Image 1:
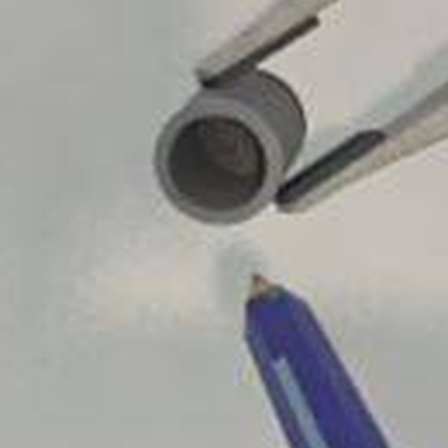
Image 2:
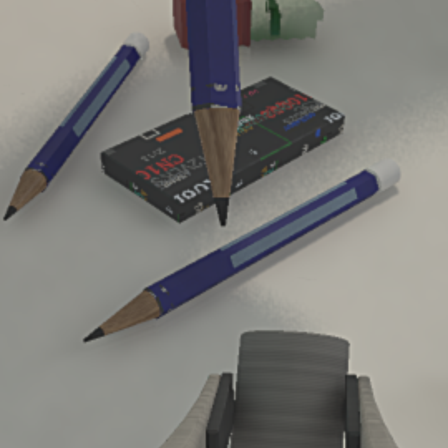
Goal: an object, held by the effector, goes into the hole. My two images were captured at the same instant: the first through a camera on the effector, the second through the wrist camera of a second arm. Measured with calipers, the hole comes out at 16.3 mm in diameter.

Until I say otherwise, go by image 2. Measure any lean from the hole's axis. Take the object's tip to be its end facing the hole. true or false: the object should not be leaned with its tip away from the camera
true
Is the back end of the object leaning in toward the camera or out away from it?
toward
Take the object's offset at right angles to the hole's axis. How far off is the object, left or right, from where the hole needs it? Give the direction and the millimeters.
15.8 mm left
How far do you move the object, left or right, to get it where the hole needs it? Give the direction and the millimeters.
15.8 mm right
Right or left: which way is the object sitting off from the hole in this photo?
left
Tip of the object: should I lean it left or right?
Left.
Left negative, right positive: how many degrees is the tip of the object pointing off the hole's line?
8°
